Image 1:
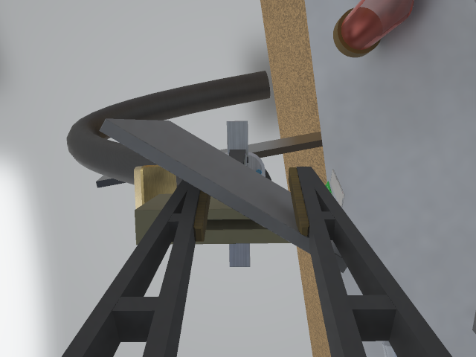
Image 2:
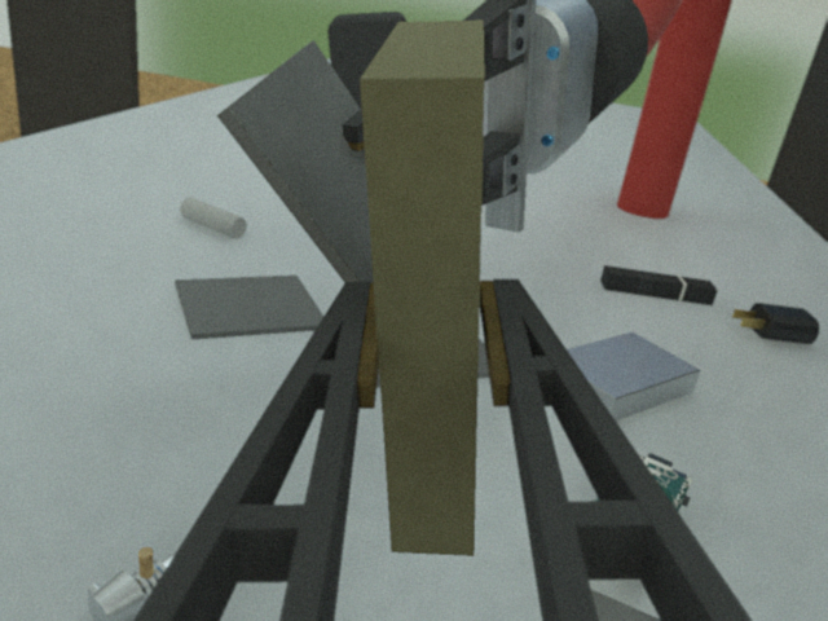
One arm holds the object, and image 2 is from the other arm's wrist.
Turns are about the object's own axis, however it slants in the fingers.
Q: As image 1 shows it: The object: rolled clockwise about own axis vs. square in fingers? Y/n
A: Yes
